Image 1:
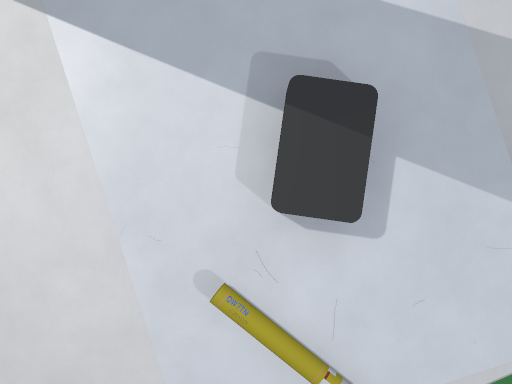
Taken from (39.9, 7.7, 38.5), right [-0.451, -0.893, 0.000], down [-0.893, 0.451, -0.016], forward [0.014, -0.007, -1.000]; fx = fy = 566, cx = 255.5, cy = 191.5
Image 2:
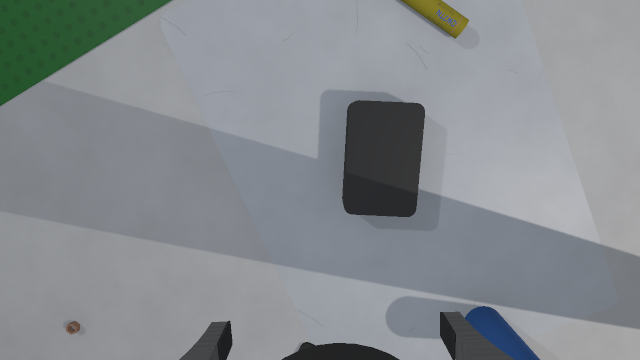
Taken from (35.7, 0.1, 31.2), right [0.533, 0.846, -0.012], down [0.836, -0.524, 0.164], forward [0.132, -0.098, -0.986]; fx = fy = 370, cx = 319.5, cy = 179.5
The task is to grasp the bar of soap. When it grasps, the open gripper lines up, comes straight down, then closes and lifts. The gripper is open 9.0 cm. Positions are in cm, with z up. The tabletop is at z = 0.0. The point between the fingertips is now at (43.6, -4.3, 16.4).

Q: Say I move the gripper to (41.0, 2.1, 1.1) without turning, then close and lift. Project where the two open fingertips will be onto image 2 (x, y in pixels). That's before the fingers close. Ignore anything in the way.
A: (325, 163) and (435, 157)

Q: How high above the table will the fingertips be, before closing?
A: 1.1 cm

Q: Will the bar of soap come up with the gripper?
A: Yes

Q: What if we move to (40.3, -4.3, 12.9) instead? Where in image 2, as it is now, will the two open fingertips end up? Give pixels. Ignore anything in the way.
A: (212, 243) and (386, 235)

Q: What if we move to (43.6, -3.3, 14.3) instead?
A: (259, 298) and (444, 290)
